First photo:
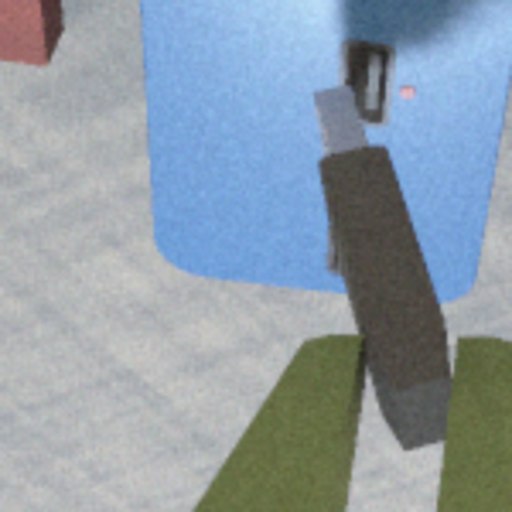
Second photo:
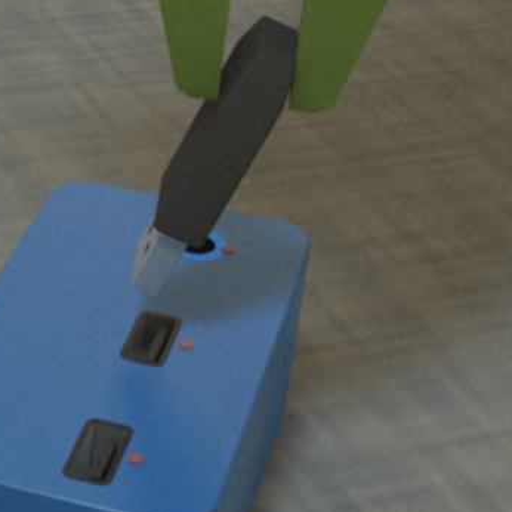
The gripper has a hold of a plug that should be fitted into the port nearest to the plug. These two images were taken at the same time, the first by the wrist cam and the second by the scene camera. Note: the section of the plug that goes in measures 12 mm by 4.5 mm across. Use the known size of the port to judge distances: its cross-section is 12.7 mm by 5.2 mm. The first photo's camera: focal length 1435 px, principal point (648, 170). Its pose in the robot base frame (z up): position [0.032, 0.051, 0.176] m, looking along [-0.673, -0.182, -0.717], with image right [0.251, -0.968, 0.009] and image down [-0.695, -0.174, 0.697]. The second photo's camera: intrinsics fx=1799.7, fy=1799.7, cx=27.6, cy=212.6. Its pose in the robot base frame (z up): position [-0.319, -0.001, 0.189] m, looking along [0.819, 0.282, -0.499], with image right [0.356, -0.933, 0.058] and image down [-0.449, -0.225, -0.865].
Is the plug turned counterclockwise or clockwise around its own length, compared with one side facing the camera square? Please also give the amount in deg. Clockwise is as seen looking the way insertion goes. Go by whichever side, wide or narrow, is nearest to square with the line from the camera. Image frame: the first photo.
5° clockwise
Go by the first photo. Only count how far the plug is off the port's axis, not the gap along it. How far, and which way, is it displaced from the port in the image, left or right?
3 mm left
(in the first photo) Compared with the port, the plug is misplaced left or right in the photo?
Left
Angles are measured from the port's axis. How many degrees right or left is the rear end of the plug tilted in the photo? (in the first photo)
20° right.
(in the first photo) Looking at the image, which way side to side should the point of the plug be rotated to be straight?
Right
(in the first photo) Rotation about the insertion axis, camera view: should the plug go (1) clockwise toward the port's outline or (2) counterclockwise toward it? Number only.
1
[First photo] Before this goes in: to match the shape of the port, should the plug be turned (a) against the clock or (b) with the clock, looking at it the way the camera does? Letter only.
b
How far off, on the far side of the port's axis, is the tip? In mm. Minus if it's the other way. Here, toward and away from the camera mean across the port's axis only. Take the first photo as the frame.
-2
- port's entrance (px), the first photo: (365, 85)
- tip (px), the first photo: (336, 121)
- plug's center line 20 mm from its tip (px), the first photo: (373, 242)
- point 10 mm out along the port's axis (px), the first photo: (355, 137)
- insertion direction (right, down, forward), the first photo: [-0.01, -0.70, 0.72]
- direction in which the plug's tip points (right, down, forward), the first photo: [-0.34, -0.70, 0.62]
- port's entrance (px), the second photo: (151, 338)
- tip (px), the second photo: (146, 271)
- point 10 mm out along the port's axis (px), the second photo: (157, 283)
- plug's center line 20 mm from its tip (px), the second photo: (203, 172)
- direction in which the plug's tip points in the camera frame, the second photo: [-0.38, 0.74, 0.55]
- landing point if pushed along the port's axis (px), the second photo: (140, 326)
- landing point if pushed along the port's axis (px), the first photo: (348, 67)
